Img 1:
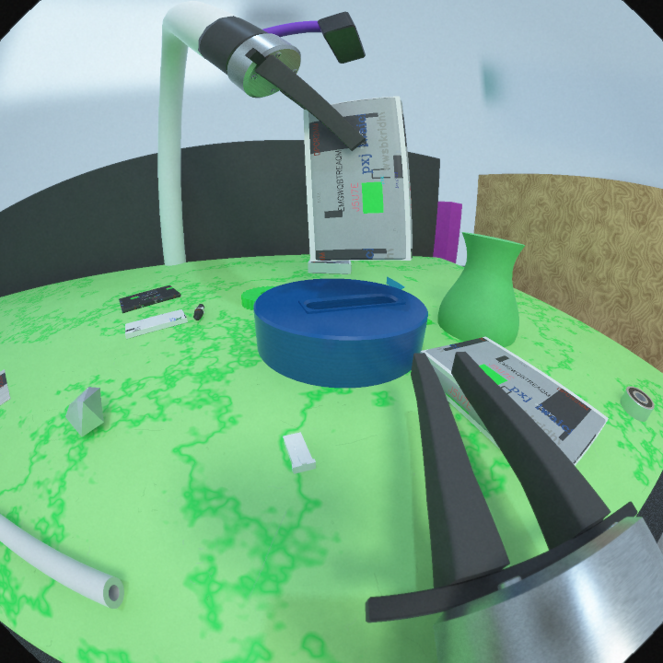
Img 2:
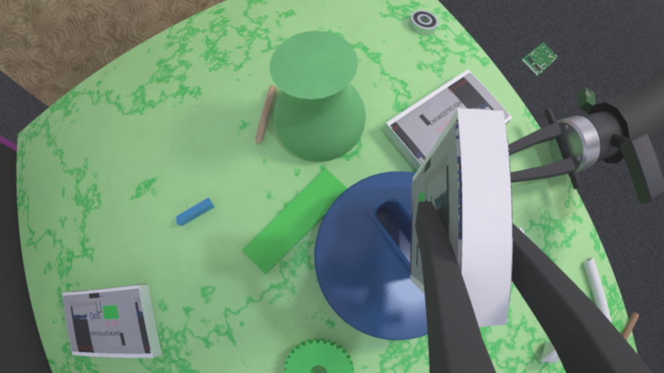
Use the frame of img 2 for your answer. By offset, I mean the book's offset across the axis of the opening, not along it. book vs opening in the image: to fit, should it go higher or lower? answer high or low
low
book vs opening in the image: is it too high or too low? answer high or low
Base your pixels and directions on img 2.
high
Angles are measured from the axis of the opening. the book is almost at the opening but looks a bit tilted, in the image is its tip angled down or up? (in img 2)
its tip is angled up.
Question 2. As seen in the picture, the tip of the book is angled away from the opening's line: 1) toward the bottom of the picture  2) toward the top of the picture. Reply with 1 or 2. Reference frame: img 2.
2
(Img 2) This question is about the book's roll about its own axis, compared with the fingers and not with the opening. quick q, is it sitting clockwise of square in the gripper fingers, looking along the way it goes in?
yes
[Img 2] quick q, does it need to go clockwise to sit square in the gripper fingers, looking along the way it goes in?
no
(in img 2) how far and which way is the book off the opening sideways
3.4 mm right
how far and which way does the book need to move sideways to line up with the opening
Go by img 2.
3.4 mm left
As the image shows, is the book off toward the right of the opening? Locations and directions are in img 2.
Yes
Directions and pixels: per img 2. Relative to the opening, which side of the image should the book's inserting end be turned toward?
Left
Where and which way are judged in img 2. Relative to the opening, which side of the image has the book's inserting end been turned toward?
Right
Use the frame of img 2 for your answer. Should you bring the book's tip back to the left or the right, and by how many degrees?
The left, 6°
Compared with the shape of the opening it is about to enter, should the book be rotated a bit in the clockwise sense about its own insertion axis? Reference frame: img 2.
No
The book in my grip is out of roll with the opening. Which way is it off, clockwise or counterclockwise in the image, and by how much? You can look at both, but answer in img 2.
Clockwise, by 38°.
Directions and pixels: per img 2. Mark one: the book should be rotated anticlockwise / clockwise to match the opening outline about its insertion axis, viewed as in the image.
anticlockwise
